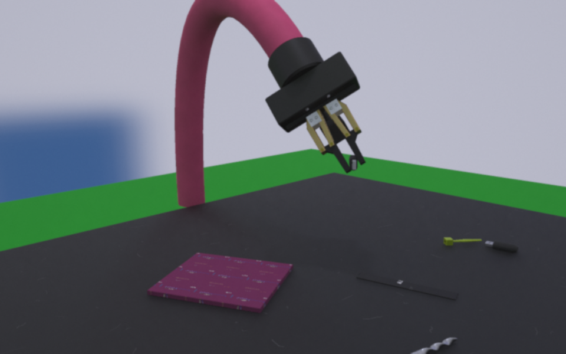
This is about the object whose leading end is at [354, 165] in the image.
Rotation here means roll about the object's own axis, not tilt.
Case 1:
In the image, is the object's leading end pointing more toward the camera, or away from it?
Toward
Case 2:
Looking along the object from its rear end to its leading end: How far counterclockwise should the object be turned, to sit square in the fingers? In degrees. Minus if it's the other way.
-31
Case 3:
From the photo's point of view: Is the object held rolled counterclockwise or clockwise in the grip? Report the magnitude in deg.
Clockwise, 31°
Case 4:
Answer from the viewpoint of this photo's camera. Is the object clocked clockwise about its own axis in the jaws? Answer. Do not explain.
Yes
